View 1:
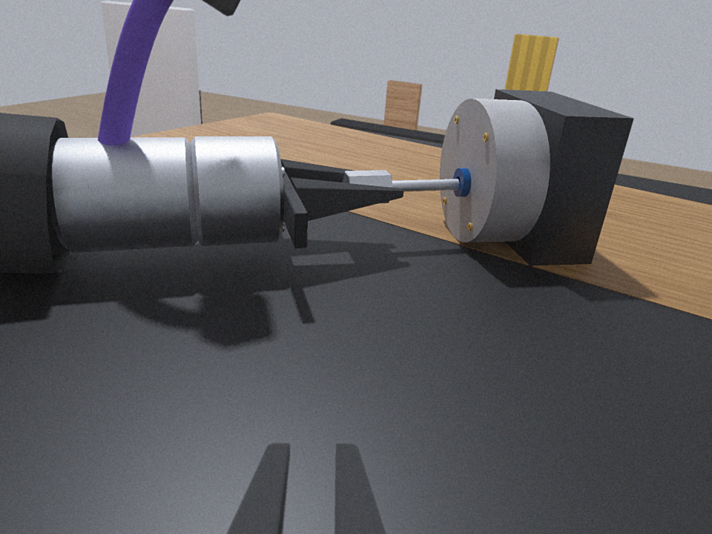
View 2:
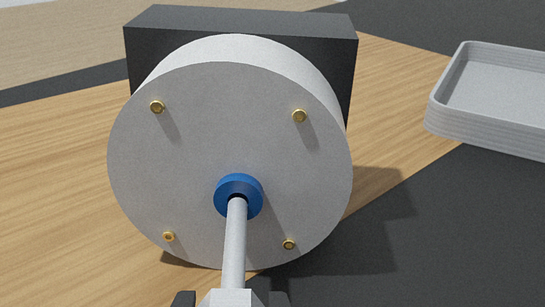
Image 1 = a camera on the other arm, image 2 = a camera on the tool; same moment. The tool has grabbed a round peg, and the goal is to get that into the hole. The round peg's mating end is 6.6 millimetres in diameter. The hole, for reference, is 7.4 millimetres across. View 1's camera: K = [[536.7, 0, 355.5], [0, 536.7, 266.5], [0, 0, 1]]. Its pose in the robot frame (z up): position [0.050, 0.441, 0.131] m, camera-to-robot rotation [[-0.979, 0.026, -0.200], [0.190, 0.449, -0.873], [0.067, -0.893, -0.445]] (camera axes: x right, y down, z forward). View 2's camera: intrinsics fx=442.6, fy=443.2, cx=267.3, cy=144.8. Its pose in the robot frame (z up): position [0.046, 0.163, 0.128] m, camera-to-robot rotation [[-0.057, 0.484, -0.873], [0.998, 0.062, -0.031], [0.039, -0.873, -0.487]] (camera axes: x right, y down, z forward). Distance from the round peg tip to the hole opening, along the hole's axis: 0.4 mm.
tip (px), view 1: (456, 184)
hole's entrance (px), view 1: (457, 182)
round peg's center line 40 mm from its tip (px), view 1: (394, 186)
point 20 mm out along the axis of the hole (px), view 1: (426, 182)
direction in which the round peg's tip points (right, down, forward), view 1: [0.96, -0.07, 0.27]
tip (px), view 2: (237, 205)
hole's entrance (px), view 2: (238, 201)
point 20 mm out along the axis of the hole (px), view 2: (230, 241)
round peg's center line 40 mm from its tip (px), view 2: (232, 298)
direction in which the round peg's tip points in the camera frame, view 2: [-0.02, -0.49, 0.87]
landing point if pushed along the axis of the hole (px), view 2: (237, 204)
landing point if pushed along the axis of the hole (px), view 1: (457, 184)
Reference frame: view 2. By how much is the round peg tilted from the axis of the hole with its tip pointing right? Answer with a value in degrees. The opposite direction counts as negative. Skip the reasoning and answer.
-5
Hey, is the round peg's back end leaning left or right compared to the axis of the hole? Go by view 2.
right
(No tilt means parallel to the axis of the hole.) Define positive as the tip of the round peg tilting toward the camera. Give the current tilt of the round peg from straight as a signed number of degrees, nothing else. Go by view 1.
-4
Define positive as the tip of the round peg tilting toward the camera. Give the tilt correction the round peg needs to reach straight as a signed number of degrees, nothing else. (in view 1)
4
